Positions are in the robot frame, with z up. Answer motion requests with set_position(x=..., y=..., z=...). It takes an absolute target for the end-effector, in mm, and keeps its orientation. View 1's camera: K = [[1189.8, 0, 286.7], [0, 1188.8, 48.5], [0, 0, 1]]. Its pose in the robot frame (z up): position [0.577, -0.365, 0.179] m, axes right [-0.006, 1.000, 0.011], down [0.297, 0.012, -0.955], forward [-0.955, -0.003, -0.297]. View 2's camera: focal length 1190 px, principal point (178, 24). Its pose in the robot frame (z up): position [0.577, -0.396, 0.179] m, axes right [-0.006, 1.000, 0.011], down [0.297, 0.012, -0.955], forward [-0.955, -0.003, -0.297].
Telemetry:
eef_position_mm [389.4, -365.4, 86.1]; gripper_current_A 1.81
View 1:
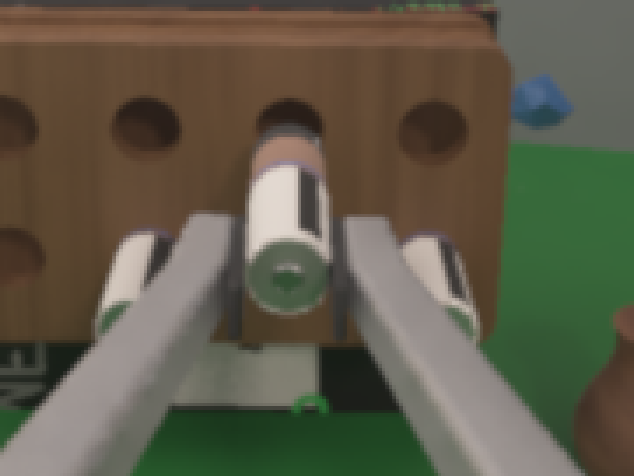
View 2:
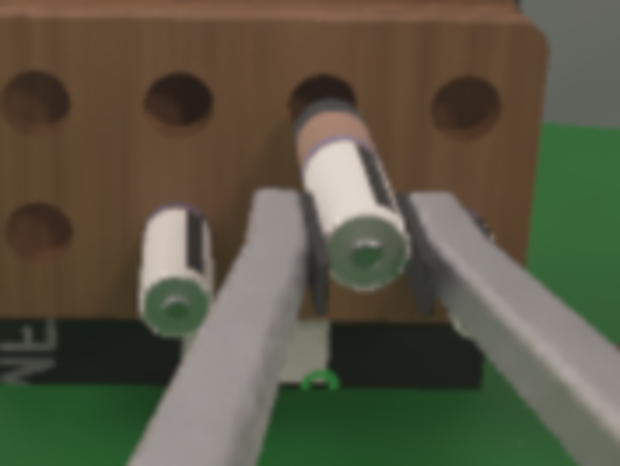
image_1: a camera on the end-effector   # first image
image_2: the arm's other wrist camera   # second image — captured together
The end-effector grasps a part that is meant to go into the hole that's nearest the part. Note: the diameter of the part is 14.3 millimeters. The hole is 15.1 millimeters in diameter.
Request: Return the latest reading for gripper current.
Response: 1.81 A

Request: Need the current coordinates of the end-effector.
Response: [389.4, -365.4, 86.1]

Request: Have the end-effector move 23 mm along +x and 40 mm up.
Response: set_position(x=412.4, y=-365.4, z=126.1)

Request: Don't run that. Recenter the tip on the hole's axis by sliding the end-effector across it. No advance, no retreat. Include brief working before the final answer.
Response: Now at [389.4, -365.4, 86.1]
Move by [0.0, 0.1, 0.0]
x: 389.4 + 0.0 = 389.4
y: -365.4 + 0.1 = -365.3
z: 86.1 + 0.0 = 86.1
Answer: set_position(x=389.4, y=-365.3, z=86.1)
